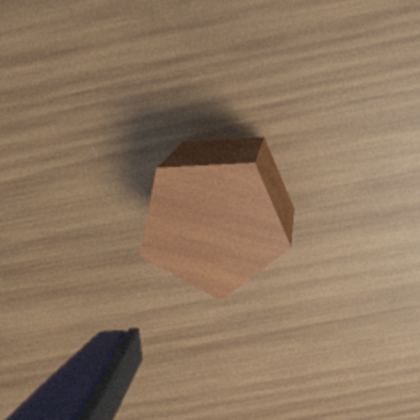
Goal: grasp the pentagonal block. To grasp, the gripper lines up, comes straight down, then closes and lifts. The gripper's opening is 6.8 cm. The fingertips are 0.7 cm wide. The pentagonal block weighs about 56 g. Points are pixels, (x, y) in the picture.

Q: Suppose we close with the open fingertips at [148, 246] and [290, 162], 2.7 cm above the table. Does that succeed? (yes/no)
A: yes
